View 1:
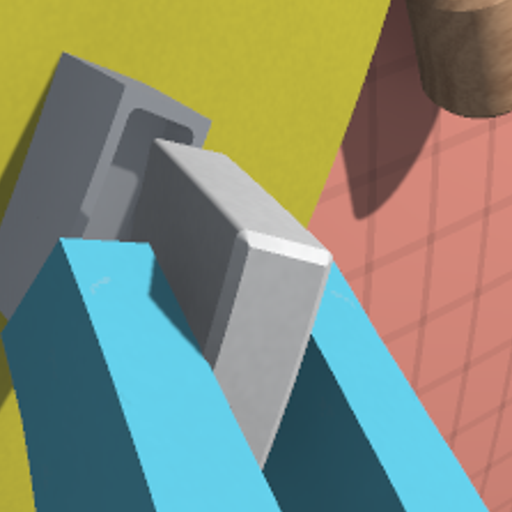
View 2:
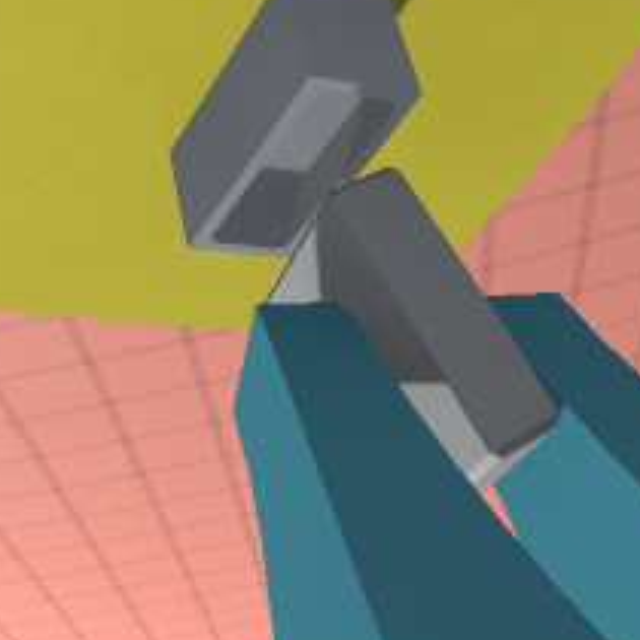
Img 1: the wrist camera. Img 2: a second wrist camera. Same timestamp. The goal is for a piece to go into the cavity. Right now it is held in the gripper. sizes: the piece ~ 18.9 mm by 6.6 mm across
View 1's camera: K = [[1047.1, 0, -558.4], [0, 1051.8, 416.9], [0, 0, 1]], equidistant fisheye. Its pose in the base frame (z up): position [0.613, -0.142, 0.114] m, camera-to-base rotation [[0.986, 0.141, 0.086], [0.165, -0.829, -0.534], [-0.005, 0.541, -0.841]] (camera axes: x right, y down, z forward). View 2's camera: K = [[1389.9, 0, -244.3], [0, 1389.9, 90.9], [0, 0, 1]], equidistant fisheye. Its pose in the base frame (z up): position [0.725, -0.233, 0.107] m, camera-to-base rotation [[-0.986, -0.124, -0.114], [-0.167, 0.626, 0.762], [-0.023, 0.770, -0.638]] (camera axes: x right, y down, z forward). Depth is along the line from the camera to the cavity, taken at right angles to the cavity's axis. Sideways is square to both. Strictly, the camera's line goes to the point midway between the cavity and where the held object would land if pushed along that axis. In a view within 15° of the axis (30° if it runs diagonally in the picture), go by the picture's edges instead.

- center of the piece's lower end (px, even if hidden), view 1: [161, 264]
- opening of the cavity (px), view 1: [122, 230]
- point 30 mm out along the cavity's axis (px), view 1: [356, 441]
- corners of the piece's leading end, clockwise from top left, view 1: [155, 144], [218, 159], [162, 374], [103, 362]
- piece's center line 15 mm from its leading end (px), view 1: [213, 346]
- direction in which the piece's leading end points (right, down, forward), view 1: [0.38, -0.47, 0.80]
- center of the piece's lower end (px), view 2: [319, 243]
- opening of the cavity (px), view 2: [300, 175]
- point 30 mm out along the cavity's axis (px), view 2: [379, 537]
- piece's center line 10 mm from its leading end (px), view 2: [388, 352]
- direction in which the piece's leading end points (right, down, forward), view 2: [-0.35, -0.75, 0.57]
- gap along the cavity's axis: 0.6 cm
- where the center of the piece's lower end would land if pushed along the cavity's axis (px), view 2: [302, 176]
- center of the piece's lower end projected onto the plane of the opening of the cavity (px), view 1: [120, 230]
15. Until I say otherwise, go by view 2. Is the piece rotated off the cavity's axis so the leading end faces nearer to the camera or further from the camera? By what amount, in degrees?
12° nearer
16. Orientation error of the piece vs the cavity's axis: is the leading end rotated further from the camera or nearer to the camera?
nearer
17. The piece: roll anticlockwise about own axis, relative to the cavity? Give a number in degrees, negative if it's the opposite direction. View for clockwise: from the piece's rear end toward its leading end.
11
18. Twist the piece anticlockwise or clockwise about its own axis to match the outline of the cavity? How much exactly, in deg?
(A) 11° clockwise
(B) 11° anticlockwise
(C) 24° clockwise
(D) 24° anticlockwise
A
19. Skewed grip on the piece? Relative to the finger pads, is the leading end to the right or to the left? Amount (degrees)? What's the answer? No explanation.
22° left
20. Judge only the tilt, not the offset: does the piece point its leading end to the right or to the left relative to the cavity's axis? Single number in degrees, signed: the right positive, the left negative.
-18
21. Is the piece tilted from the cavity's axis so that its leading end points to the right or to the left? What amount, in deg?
18° left
